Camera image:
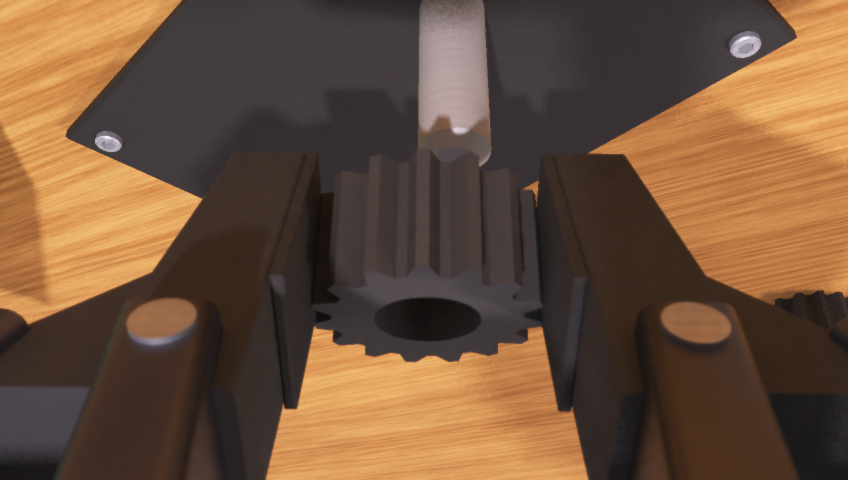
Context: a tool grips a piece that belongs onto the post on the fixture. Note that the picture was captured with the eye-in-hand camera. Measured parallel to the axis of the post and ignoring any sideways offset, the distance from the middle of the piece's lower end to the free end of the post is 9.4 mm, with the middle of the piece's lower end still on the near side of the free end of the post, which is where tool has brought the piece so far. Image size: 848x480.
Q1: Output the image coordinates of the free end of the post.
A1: (454, 161)
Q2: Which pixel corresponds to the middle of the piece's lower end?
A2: (428, 212)
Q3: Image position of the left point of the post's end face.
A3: (431, 162)
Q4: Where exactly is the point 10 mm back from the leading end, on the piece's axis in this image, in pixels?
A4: (427, 294)
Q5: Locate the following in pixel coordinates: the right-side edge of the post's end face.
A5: (478, 161)
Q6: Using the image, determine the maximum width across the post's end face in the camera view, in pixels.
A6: 47 px
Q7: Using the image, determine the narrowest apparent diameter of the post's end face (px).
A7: 28 px
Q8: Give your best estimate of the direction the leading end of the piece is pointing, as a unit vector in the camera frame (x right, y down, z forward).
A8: [0.01, -0.87, 0.49]
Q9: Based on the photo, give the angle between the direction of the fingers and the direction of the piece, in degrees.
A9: 29.0 deg
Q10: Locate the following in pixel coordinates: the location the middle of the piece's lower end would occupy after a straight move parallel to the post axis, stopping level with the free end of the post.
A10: (428, 145)
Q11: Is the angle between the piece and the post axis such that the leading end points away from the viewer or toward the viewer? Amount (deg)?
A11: Toward, 2.2 deg
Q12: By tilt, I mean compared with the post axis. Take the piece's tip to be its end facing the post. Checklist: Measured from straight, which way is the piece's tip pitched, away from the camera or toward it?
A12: The tip is pitched 2.2° toward the camera.
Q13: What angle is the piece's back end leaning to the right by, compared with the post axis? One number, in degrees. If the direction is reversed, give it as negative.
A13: -0.3
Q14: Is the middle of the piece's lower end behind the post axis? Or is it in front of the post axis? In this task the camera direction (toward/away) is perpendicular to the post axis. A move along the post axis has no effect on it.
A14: In front
